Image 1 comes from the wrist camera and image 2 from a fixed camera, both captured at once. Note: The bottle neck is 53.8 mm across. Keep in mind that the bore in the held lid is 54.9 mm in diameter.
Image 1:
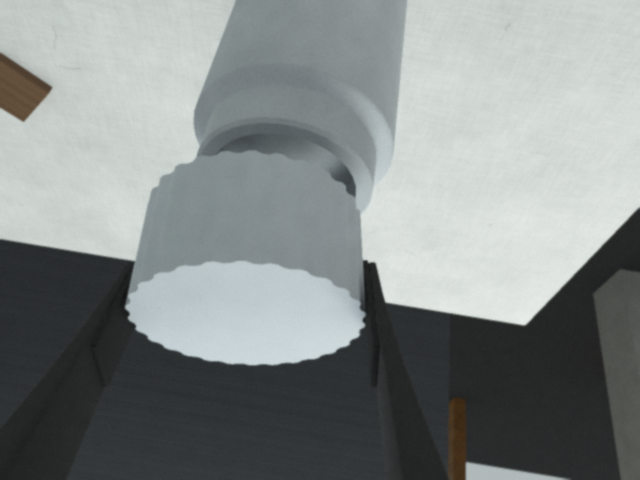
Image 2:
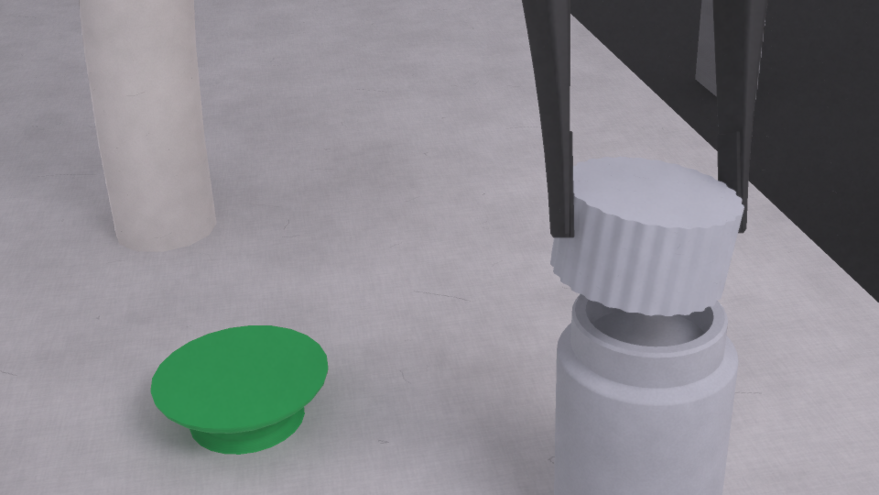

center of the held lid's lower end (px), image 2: (635,272)
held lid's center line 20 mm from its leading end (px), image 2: (646,219)
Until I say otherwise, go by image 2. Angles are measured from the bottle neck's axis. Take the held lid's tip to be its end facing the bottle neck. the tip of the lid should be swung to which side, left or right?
right
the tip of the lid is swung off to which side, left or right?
left
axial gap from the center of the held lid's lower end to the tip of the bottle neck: 15.6 mm
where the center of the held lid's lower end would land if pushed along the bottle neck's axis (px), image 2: (633,311)
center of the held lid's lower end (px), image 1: (255,222)
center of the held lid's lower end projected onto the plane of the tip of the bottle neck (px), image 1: (266,180)
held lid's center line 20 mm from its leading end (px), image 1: (251,284)
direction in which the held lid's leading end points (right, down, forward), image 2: [-0.10, 0.89, 0.44]
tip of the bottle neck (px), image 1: (283,185)
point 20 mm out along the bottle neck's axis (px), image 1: (270,240)
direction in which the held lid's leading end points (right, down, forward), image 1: [0.00, -0.83, 0.55]
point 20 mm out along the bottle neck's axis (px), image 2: (652,261)
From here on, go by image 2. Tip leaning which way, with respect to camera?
Toward the camera.
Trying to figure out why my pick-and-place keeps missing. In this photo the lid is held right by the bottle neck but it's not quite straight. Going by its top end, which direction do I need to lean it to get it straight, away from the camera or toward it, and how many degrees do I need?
Toward the camera, 4°
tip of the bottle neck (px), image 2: (649,311)
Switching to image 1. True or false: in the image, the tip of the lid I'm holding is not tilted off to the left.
False
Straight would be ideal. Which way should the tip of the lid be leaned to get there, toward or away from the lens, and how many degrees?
Toward the lens, 2°
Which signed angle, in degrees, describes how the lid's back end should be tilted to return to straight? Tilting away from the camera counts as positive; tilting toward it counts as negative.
+2°
